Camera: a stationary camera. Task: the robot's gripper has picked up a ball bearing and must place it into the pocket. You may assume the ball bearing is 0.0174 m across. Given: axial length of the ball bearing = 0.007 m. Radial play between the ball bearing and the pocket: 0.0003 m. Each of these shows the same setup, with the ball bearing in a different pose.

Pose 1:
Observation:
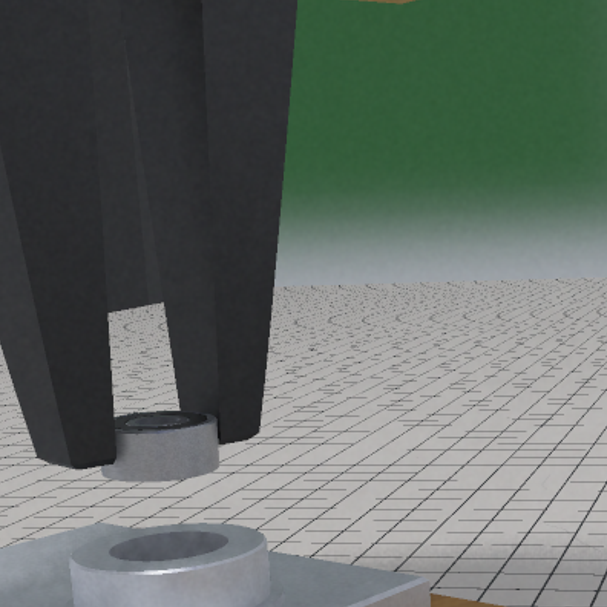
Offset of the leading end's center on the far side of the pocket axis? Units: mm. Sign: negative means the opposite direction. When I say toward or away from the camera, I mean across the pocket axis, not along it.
0
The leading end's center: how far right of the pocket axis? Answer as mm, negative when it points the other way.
0
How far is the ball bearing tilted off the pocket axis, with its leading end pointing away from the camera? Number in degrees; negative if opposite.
2
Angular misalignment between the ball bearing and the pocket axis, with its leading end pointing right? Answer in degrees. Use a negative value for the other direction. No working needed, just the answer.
-1

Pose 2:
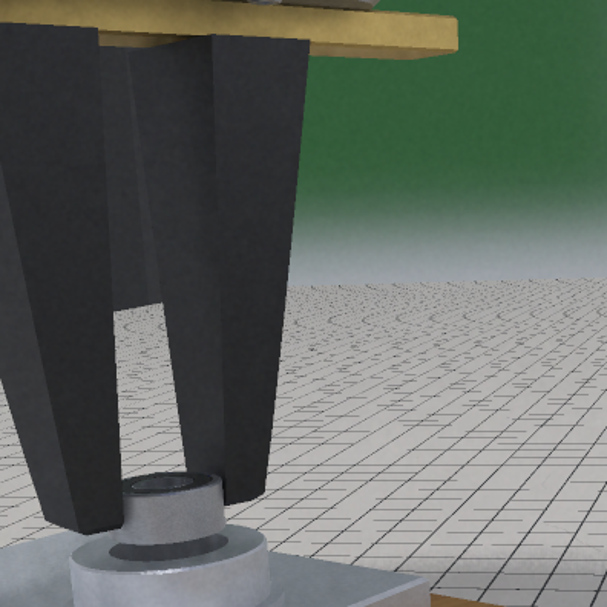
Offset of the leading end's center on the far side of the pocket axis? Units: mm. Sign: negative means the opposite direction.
0
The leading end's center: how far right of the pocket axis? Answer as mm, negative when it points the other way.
0
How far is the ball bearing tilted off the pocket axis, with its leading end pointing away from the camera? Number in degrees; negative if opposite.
0
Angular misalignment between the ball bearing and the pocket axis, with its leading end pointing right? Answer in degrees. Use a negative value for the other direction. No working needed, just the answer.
0

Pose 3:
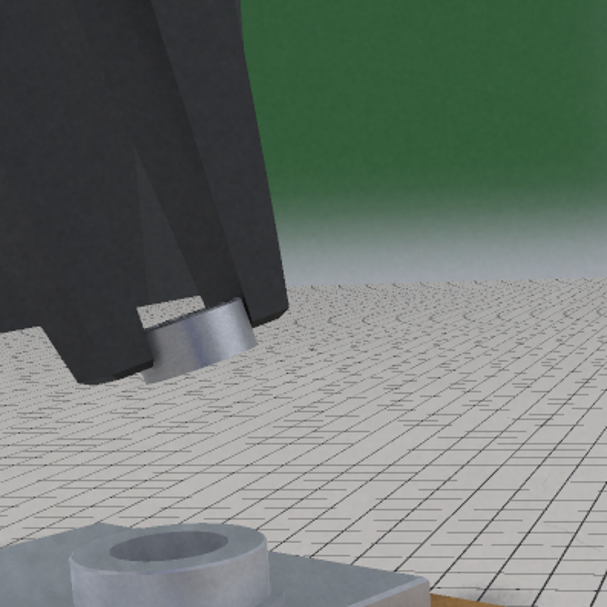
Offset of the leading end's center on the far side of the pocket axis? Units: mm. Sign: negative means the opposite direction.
-4
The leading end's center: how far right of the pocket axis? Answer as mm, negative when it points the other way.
7
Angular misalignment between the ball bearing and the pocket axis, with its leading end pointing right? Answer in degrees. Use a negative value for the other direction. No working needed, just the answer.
16

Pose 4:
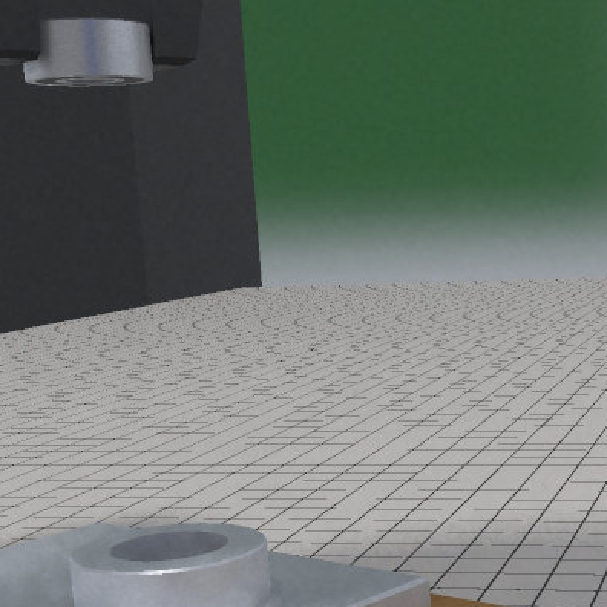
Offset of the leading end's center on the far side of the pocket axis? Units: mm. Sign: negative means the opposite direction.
-2
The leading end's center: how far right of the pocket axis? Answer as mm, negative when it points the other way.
-5
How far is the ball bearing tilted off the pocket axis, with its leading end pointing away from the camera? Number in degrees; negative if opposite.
0
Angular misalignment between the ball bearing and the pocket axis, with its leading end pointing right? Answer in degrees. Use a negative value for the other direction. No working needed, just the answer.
0

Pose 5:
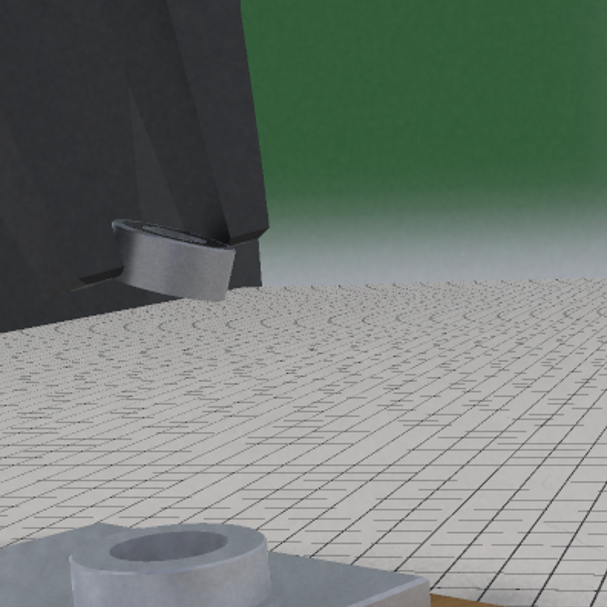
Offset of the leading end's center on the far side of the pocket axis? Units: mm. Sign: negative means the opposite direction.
-7
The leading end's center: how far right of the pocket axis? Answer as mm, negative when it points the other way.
3
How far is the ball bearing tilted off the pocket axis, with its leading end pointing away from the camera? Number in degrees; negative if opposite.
5
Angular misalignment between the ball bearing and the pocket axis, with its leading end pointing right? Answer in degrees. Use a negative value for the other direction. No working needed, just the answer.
-16

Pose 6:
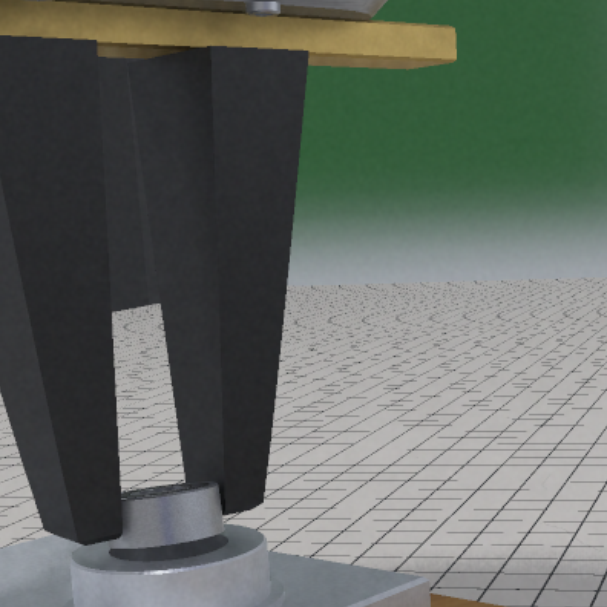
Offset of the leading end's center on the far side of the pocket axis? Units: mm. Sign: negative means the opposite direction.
0
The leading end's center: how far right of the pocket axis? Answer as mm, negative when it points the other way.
0
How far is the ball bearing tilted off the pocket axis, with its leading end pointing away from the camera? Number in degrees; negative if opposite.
-7
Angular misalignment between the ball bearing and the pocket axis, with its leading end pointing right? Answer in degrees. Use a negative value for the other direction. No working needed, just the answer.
2

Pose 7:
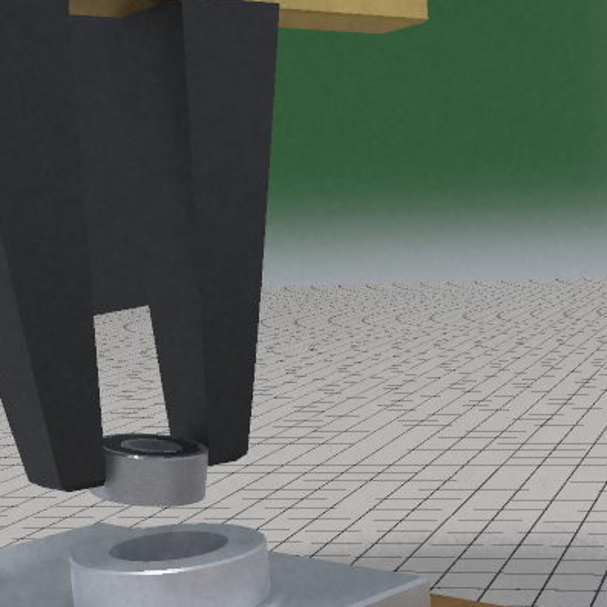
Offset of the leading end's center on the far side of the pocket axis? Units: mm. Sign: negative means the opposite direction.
4
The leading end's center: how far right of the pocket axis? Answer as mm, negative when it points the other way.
-2
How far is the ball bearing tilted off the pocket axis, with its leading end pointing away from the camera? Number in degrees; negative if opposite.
3
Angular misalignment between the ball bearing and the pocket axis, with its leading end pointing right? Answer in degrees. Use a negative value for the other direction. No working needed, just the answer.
-9

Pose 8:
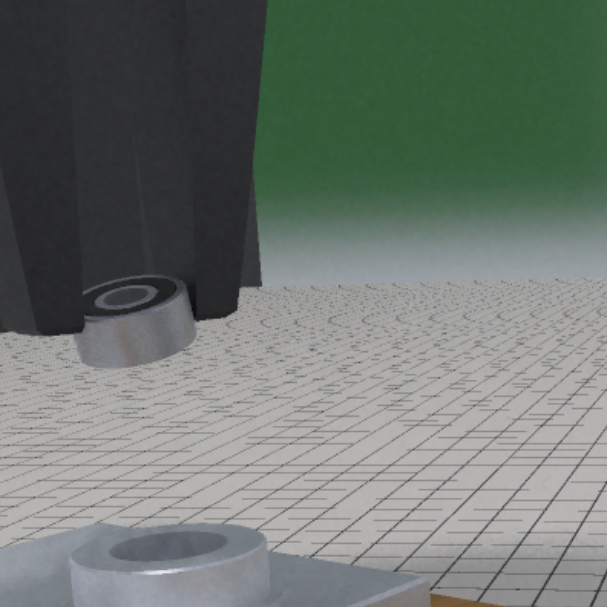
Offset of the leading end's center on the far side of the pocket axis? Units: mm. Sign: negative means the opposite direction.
-1
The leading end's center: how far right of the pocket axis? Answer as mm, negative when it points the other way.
-2
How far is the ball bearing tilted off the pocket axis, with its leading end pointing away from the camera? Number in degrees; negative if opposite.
16
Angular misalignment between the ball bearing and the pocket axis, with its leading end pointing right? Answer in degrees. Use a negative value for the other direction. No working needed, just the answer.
8
